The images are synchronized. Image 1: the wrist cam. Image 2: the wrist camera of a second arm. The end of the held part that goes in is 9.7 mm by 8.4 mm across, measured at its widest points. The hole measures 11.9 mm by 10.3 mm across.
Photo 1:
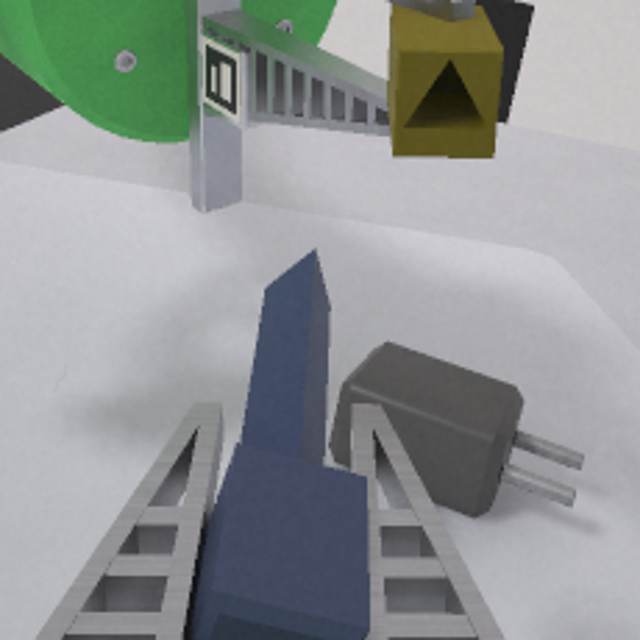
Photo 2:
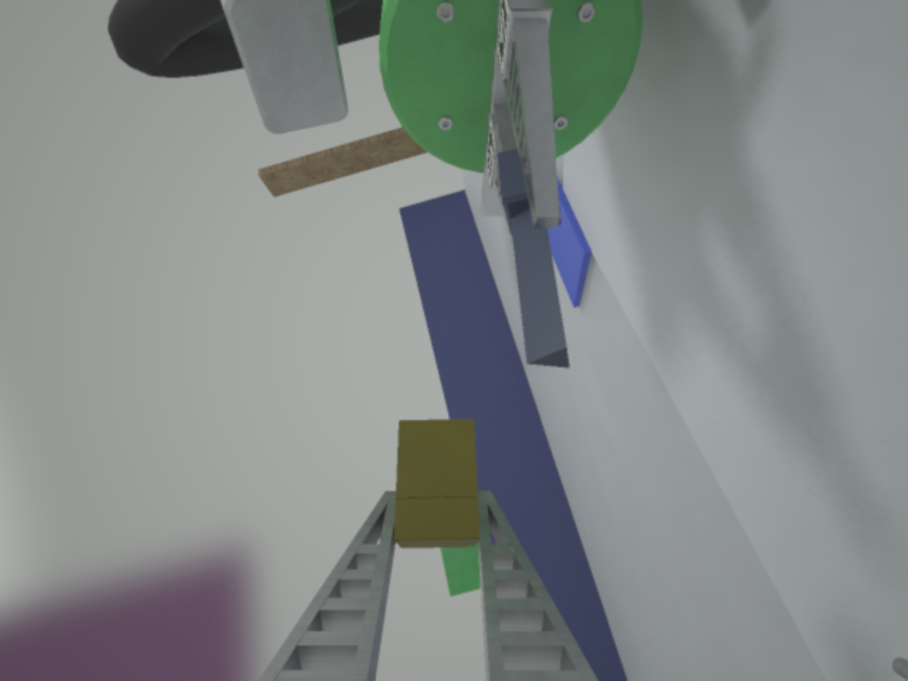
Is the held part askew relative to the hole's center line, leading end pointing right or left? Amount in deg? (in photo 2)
0°
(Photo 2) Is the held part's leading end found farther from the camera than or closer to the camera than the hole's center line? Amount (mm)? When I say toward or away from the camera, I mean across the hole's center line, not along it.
closer, 16.4 mm
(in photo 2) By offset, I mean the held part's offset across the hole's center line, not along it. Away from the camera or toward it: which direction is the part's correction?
Away from the camera.
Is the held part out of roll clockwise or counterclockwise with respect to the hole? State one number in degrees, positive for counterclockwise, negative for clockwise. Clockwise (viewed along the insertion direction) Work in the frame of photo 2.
-17
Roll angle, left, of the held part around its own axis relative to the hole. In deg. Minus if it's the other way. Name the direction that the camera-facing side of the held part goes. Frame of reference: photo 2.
17
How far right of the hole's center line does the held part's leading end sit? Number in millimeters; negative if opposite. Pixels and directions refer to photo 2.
26.0
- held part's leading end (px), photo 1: x=303, y=280
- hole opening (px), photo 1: x=447, y=105
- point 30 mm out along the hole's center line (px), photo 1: x=474, y=207
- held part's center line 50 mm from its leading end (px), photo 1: x=275, y=587
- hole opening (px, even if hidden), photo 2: x=437, y=429
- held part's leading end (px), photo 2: x=554, y=360
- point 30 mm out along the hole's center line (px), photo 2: x=436, y=319
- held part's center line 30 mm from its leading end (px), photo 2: x=537, y=246
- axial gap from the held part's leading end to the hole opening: 7.6 mm
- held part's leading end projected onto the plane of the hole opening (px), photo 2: x=559, y=394
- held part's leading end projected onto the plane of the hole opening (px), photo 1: x=306, y=252
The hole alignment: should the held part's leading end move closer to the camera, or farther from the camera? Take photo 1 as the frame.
closer
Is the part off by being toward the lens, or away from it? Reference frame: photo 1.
Away from the lens, 22.3 mm.
